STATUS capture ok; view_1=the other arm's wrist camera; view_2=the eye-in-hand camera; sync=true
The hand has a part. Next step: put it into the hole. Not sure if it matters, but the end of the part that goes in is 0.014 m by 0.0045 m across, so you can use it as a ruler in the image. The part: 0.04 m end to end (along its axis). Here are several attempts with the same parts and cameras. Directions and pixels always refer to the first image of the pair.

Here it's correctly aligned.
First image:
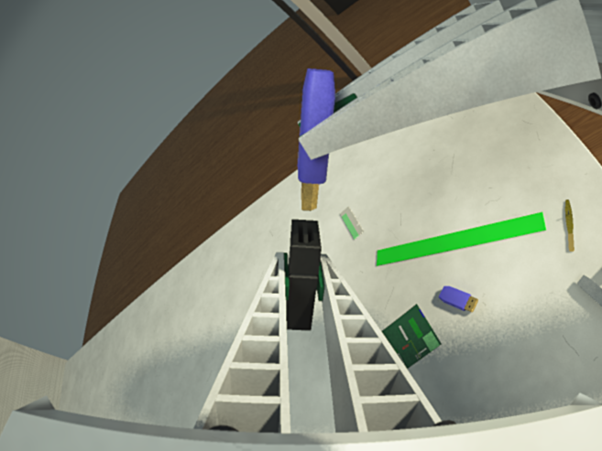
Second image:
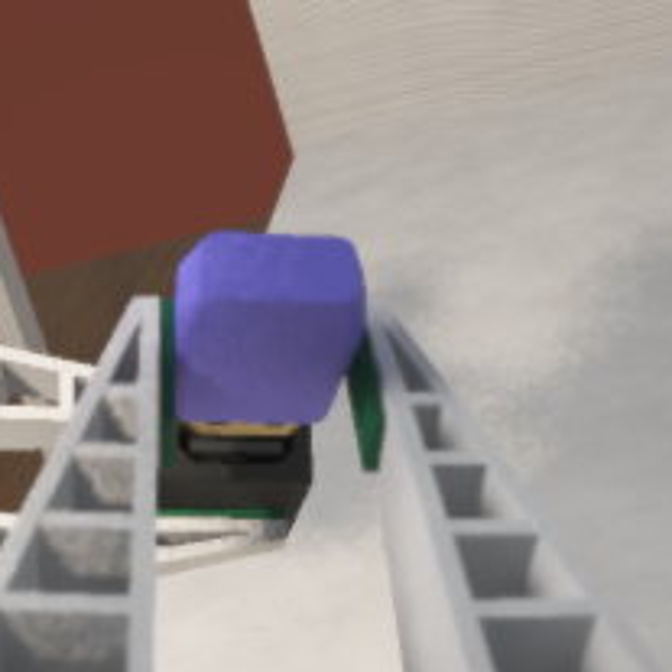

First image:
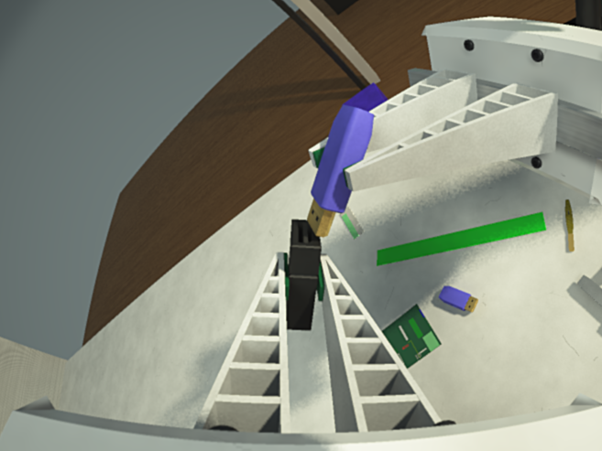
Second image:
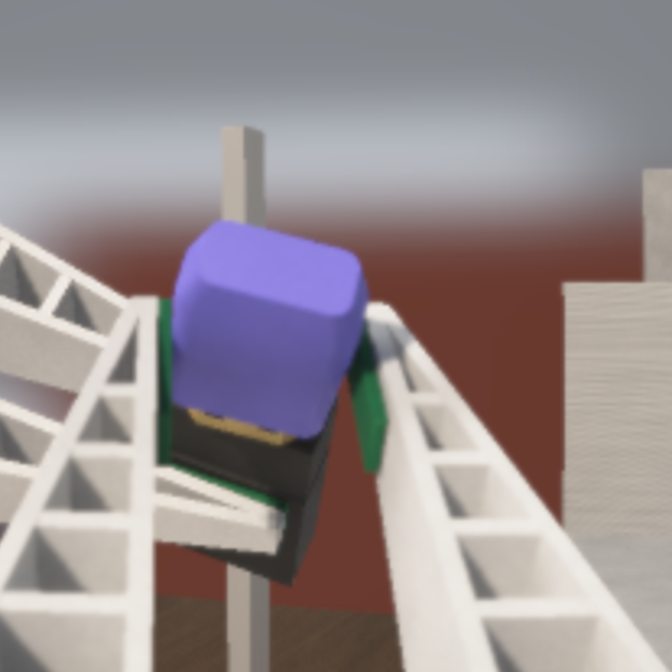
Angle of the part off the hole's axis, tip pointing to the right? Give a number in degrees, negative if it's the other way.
-12.2
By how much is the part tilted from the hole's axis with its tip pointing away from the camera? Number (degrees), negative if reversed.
-9.0
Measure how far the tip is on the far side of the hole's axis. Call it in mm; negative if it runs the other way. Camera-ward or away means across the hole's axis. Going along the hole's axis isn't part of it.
1
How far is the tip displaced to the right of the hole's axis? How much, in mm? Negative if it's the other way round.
4
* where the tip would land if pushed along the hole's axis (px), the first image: (317, 232)
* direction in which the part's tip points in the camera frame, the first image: [-0.28, 0.86, 0.43]

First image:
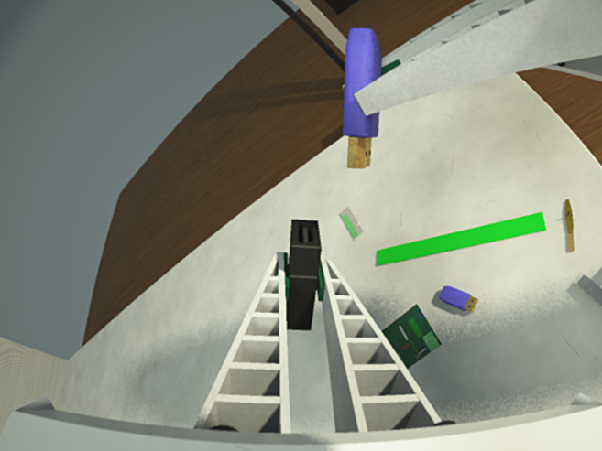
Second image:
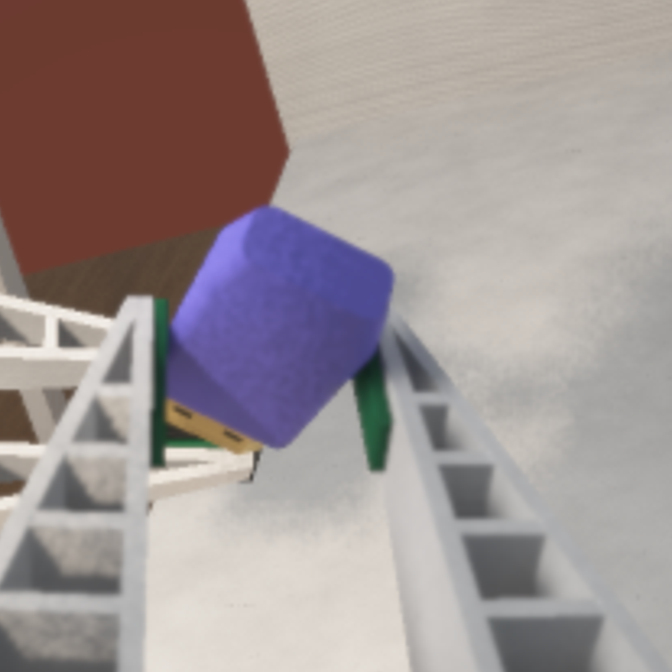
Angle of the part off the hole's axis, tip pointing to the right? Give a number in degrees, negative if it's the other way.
3.8
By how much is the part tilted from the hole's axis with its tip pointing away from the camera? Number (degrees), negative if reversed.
-11.0
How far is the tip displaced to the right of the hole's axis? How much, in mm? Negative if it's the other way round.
14
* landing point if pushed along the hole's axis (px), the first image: (349, 236)
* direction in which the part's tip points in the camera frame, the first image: [-0.02, 0.92, 0.39]
